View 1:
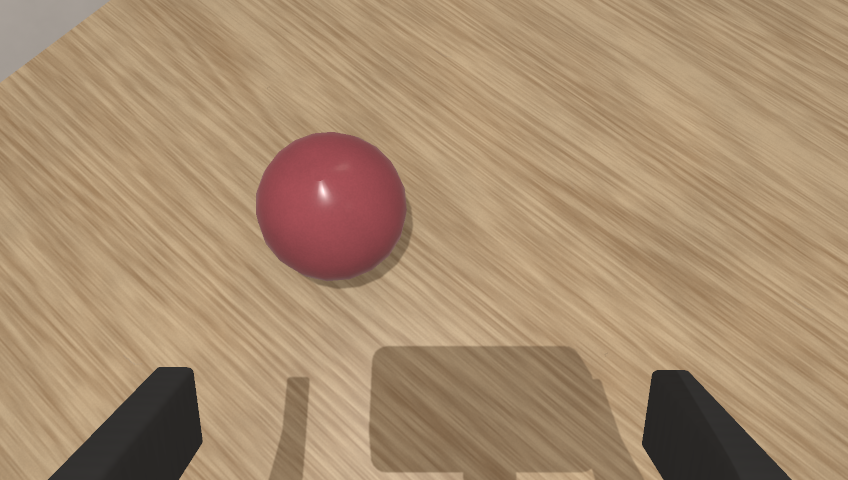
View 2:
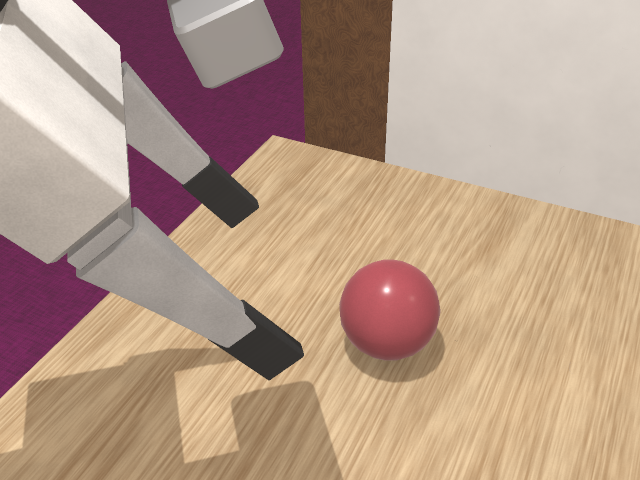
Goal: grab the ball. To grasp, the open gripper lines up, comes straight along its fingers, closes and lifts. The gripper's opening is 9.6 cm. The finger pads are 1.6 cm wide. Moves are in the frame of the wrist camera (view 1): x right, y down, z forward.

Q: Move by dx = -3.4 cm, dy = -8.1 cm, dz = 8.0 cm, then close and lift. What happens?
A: It slips out as the fingers close.
